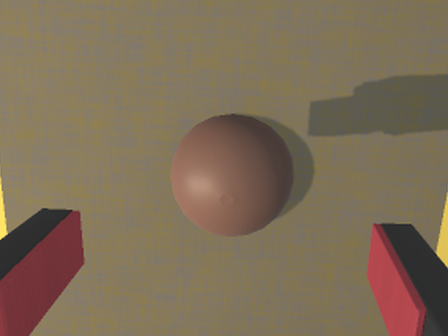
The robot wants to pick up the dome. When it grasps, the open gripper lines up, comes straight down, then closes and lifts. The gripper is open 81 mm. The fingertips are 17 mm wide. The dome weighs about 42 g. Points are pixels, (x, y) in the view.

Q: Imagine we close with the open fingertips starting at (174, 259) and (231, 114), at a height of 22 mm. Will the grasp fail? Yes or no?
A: Yes
